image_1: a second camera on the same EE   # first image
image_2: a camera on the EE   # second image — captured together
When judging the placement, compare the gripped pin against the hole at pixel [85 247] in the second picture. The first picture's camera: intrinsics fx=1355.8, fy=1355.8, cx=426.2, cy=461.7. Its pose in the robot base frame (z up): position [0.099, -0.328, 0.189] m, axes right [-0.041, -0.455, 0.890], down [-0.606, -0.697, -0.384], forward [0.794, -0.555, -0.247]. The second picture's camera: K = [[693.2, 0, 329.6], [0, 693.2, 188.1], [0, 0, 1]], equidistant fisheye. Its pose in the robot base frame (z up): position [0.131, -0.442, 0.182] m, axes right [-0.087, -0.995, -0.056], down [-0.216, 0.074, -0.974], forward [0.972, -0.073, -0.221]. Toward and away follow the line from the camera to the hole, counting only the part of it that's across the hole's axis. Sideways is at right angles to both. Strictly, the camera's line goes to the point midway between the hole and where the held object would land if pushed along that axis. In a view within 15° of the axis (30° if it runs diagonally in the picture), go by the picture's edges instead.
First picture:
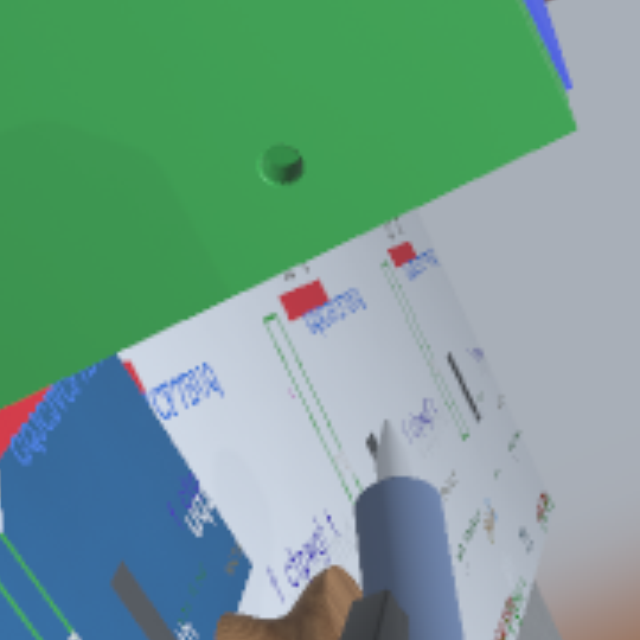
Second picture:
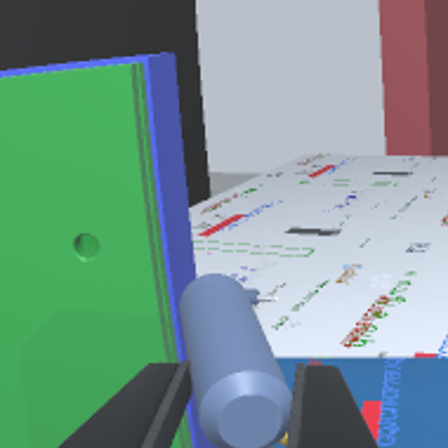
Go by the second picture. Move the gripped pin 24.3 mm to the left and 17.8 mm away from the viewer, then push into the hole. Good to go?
Not yet. Tilt the gripped pin's tail end 9° to the left and 5° away from the viewer, pivoting on its tip. Then make that move, and slide it straight in.
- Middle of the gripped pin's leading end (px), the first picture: (386, 420)
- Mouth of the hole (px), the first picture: (280, 166)
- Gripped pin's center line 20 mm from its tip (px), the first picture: (401, 529)
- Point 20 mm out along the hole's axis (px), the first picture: (274, 232)
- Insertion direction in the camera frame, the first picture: [-0.04, -0.61, 0.79]
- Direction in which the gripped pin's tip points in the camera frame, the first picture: [-0.11, -0.72, 0.68]
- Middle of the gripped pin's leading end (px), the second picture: (205, 274)
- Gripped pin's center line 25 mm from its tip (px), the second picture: (220, 327)
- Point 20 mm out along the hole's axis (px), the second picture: (61, 276)
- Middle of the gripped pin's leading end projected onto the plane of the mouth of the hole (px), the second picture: (215, 235)
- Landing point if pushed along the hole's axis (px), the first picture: (383, 323)
